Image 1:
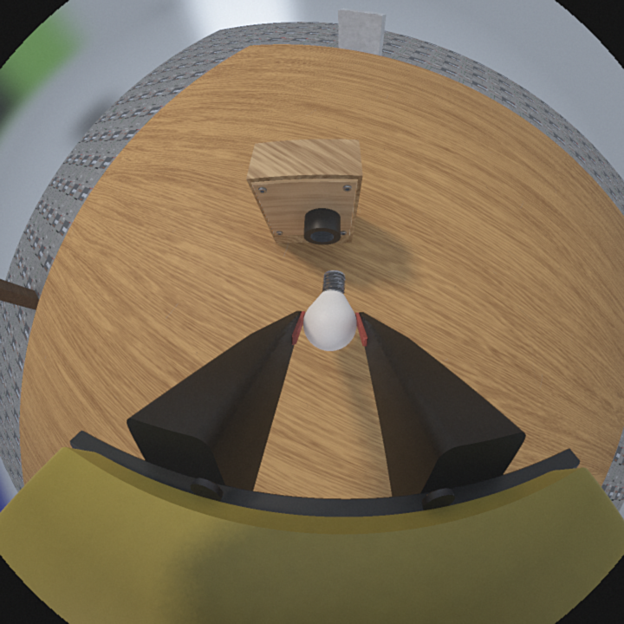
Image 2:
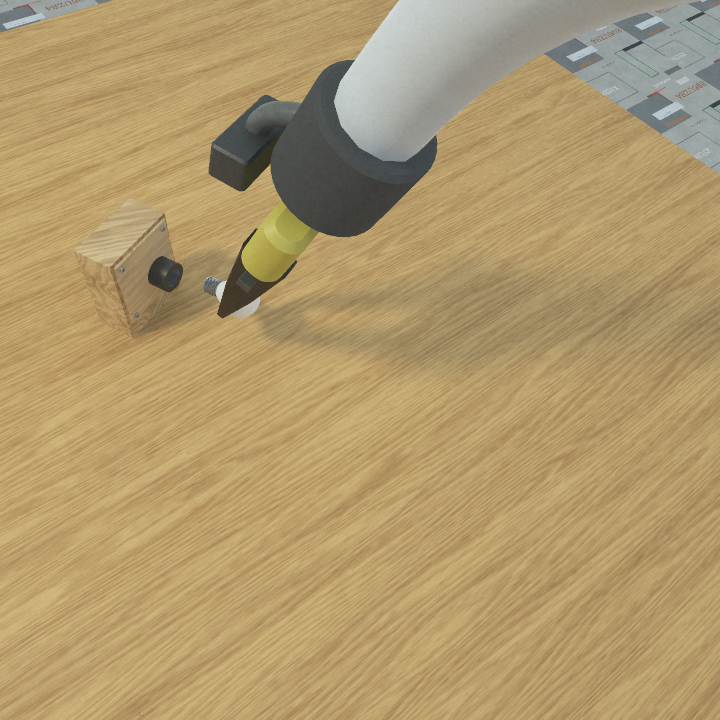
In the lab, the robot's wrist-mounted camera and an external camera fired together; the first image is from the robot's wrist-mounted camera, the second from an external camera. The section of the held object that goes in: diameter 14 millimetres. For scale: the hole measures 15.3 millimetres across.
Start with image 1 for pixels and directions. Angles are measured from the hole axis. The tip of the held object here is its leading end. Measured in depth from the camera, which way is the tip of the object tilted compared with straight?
Away from the camera

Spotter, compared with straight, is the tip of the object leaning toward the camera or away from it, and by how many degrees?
Away from the camera, 9°
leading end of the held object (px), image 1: [334, 275]
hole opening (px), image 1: [322, 236]
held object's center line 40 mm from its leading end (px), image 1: [328, 337]
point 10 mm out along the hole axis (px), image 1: [321, 250]
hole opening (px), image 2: [173, 277]
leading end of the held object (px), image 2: [208, 284]
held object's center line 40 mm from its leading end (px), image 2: [248, 301]
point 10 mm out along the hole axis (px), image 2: [184, 282]
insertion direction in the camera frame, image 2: [-0.89, -0.41, 0.20]
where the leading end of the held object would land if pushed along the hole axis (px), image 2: [179, 271]
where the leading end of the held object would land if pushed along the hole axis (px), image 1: [335, 237]

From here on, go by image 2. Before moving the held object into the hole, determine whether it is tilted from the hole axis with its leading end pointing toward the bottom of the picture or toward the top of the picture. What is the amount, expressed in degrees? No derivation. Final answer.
down, 2°
